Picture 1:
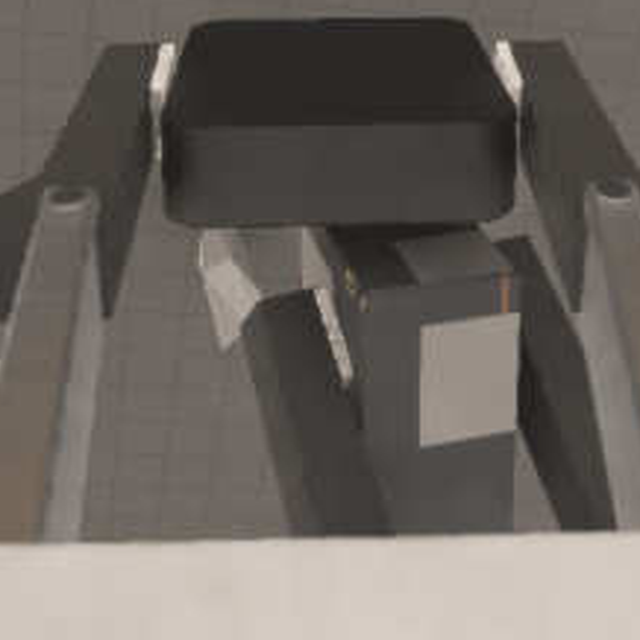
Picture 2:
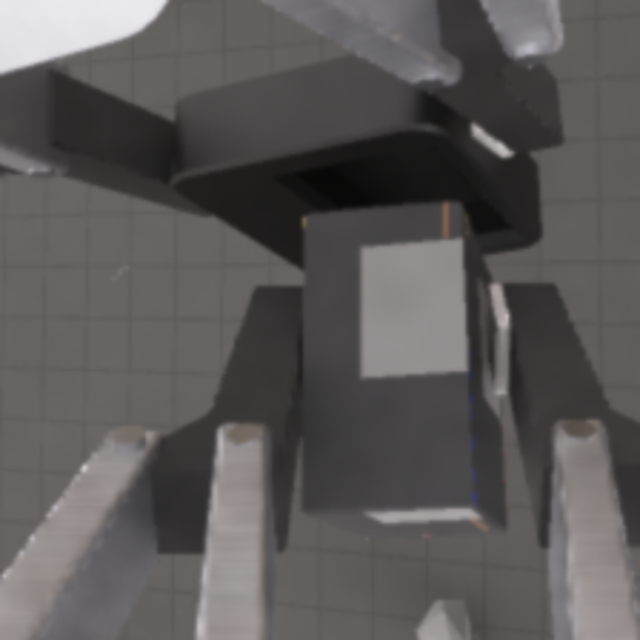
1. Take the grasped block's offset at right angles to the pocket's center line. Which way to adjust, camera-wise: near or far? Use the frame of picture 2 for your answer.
Far.

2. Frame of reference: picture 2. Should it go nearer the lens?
No

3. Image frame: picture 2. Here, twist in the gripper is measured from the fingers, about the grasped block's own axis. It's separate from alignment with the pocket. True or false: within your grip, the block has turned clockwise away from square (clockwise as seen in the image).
False

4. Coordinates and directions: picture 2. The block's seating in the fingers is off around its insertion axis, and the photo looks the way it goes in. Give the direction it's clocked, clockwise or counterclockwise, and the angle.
counterclockwise, 12°

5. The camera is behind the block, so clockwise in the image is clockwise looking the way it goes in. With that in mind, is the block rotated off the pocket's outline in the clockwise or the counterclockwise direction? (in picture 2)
It's rotated off in the clockwise direction.

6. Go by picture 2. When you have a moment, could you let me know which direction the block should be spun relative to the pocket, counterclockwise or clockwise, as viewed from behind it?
Counterclockwise
